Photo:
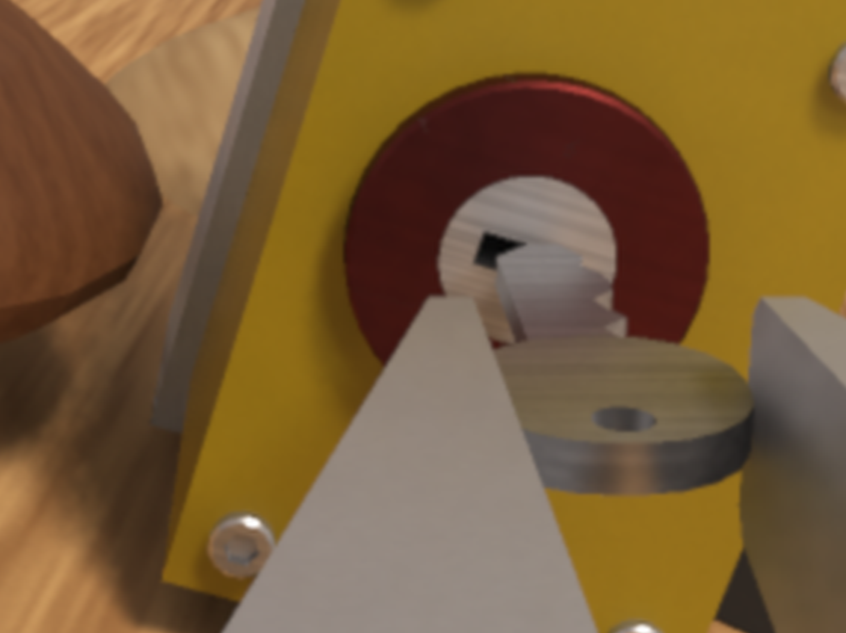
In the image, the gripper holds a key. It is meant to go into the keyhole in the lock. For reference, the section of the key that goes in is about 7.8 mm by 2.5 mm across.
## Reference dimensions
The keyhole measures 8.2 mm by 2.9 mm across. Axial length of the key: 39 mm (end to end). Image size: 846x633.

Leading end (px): [541, 259]
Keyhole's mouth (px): [527, 261]
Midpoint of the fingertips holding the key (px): [606, 411]
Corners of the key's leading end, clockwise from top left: [527, 244], [557, 244], [556, 274], [526, 274]
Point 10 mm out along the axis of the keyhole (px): [540, 304]
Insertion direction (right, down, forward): [0.01, -0.35, 0.94]
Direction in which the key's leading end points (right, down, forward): [-0.03, -0.35, 0.93]
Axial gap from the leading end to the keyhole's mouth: 1.5 mm
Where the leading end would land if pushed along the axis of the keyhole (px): [539, 253]
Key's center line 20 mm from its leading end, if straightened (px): [570, 350]
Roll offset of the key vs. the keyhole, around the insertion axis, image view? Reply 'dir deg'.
ccw 17
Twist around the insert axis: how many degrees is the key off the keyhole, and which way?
17°, counterclockwise
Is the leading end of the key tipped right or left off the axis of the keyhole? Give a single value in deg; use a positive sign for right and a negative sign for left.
-2
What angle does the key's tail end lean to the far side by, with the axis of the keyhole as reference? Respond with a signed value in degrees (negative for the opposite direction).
1
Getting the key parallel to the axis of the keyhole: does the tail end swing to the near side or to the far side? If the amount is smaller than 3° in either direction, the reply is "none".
none
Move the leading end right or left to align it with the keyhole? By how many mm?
1.1 mm left
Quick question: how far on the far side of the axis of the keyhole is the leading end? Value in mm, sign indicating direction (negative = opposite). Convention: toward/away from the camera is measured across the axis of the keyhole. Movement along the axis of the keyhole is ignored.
-0.4
